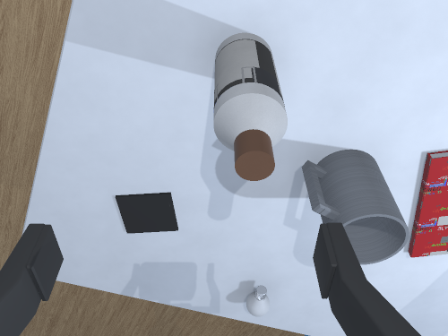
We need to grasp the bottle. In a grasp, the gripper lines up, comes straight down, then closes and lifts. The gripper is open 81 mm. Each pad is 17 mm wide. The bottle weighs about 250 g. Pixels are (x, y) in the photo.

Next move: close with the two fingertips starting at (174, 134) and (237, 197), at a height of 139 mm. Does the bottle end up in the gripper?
No
